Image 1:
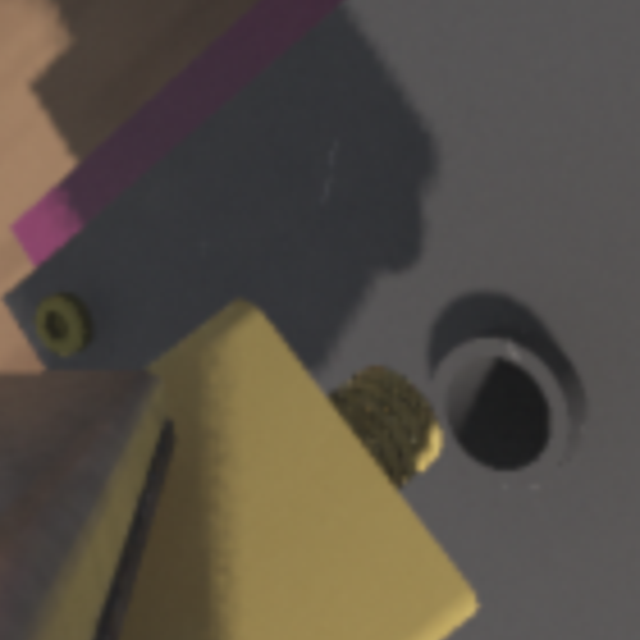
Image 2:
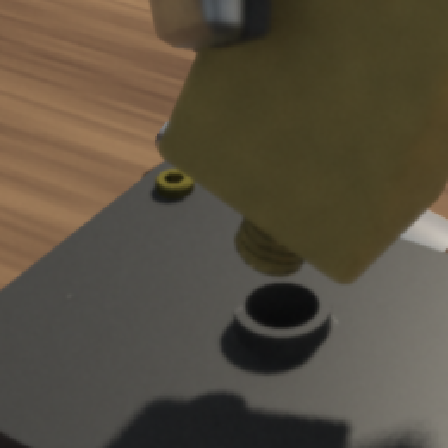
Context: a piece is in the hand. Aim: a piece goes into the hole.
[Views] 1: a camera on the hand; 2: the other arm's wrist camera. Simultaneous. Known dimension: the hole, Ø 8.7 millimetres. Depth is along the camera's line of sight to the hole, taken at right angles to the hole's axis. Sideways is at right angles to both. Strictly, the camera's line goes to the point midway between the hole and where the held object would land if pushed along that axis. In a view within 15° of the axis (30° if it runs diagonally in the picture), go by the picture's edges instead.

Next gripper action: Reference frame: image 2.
Tilt the piece's rear end 20 deg left and 5 deg farther from the camera, pivoting on its leading end. Move the piece 2 mm right and 3 mm farther from the camera. Then guide it straight in.
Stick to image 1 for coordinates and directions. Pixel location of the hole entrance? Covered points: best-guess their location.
(497, 414)
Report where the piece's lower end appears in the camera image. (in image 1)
(399, 413)
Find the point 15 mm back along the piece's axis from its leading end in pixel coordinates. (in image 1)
(239, 540)
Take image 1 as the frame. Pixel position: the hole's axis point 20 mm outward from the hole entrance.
(346, 508)
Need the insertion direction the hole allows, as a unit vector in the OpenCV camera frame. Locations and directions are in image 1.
[0.45, -0.28, 0.85]
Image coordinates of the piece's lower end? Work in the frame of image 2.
(268, 252)
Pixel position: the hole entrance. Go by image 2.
(282, 305)
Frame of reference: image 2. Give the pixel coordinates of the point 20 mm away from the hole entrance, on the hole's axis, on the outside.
(282, 148)
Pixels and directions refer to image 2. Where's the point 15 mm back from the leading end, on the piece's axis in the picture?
(321, 138)
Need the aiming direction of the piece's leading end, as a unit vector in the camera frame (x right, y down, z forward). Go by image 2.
[-0.30, 0.56, 0.77]
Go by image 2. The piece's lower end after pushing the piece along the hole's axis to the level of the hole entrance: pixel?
(268, 322)
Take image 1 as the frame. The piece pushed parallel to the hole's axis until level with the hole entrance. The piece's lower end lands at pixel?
(468, 374)
